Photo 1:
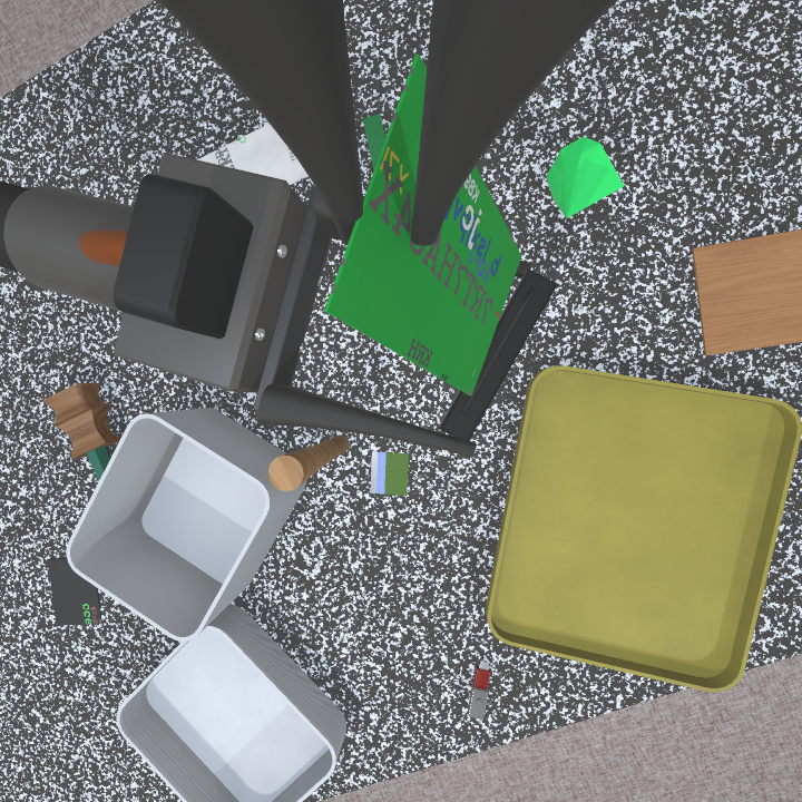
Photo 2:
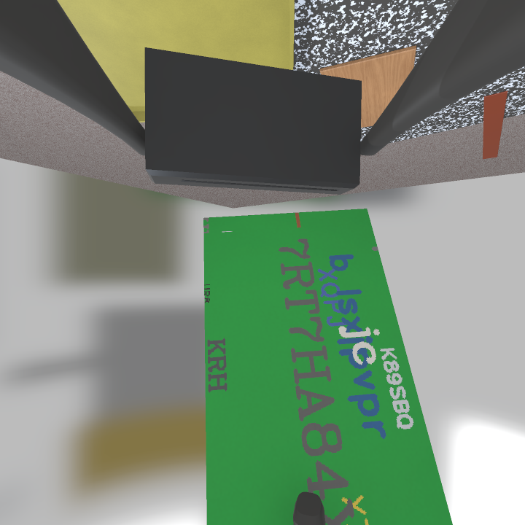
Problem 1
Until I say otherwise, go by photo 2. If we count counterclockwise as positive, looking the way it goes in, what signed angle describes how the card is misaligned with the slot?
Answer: 10.2°
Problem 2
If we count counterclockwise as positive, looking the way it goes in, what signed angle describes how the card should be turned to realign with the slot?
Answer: -10.2°
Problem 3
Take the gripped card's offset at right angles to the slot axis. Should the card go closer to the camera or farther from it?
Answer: Farther
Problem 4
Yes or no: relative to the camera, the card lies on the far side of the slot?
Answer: No
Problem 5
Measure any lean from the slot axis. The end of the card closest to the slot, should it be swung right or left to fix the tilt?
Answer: It should be swung right.
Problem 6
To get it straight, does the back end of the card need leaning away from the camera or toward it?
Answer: Away from the camera
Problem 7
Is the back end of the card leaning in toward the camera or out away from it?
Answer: toward
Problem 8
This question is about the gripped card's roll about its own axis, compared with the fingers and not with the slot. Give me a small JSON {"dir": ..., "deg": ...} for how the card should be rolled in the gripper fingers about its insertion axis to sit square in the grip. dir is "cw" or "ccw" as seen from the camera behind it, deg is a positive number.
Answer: {"dir": "ccw", "deg": 23.1}
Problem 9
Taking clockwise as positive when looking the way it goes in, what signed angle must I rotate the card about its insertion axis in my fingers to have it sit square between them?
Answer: -23.1°
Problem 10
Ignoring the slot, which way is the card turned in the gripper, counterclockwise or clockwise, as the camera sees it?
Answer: It's turned clockwise in the gripper.
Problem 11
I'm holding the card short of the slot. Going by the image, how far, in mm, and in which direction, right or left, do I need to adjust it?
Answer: 7.4 mm, left
